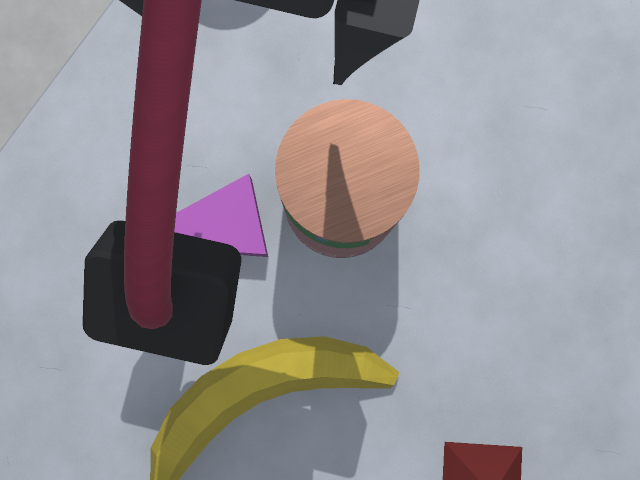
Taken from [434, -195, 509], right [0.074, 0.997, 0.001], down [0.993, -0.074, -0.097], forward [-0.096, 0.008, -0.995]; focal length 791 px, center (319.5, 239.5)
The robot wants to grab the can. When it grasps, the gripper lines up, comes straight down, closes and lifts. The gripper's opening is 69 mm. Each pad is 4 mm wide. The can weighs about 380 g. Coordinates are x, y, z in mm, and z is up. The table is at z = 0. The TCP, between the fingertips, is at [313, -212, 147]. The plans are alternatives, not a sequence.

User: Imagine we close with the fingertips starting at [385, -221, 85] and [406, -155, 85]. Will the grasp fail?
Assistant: Yes

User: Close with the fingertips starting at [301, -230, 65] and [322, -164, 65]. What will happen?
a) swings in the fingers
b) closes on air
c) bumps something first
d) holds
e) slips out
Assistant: c
